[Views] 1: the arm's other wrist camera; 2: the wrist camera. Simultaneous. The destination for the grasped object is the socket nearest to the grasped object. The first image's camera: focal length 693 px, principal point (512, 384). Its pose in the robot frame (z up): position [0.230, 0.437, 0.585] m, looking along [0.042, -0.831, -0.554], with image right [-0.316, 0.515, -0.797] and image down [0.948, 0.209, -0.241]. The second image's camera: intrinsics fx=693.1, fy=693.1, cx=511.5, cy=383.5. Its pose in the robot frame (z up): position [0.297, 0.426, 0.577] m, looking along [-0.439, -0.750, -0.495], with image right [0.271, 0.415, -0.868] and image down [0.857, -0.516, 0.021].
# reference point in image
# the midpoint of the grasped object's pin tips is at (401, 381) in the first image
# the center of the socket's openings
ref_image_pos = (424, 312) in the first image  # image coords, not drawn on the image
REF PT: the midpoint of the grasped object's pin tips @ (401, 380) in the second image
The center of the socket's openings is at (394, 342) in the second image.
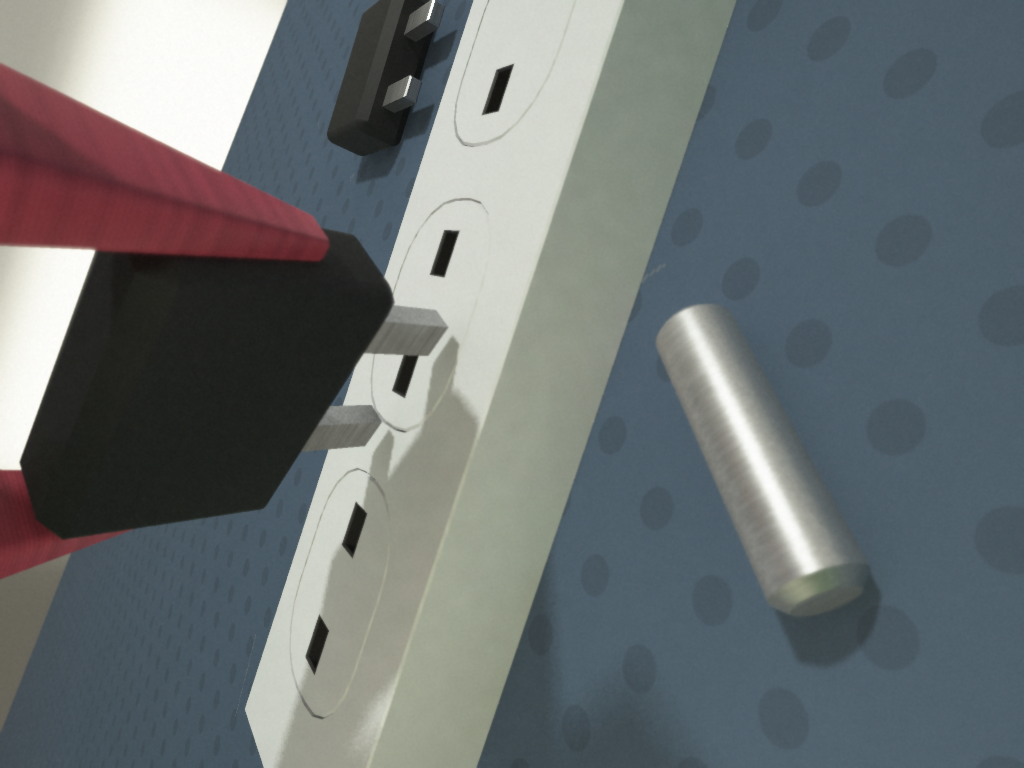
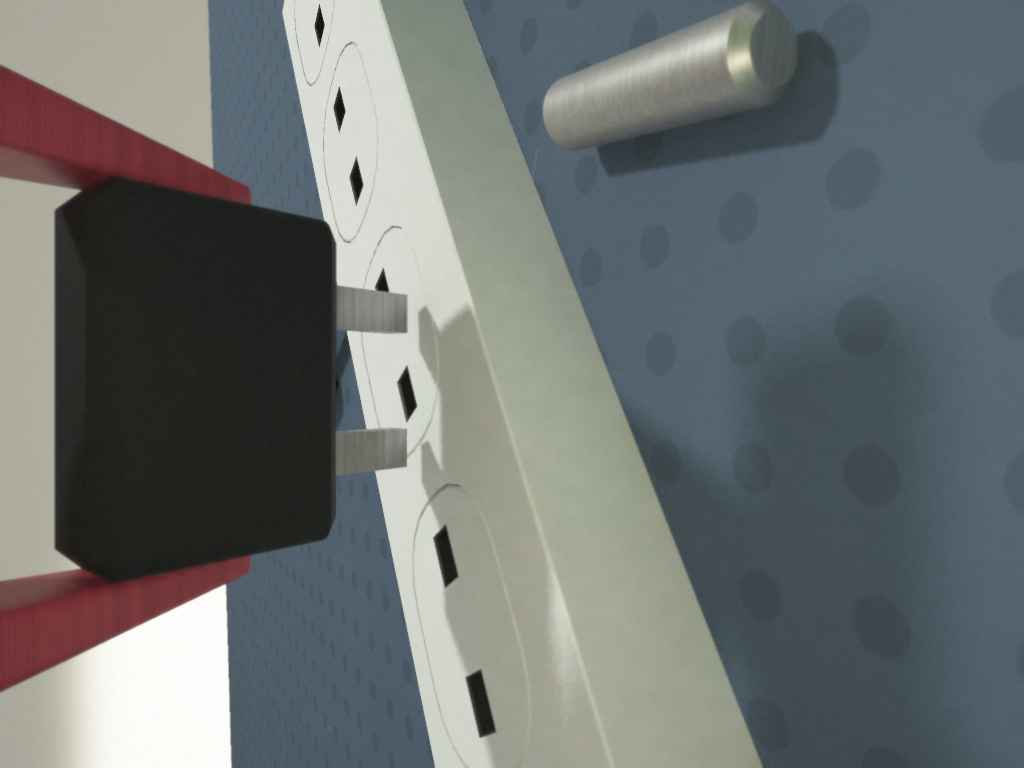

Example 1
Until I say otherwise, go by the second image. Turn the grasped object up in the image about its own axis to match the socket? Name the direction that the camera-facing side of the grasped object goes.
Yes
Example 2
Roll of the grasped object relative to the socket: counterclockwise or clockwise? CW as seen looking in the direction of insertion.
Clockwise
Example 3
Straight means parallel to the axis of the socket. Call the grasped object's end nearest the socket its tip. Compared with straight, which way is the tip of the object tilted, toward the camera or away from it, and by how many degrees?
Away from the camera, 21°
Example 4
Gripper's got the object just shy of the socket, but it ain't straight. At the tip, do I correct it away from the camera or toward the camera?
Toward
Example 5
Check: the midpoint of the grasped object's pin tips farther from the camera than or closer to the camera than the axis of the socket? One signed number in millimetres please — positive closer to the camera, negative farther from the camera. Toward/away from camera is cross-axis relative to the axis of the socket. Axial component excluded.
12.1
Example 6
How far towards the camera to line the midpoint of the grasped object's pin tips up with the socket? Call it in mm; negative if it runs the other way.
-12.1
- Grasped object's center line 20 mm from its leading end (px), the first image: (296, 381)
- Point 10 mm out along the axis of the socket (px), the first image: (373, 295)
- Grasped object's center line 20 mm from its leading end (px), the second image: (296, 380)
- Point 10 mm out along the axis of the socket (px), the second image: (340, 342)
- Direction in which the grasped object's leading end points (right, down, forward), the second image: [0.63, 0.00, 0.77]
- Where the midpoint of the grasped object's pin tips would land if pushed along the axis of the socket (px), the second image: (419, 380)
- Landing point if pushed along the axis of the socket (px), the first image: (418, 386)
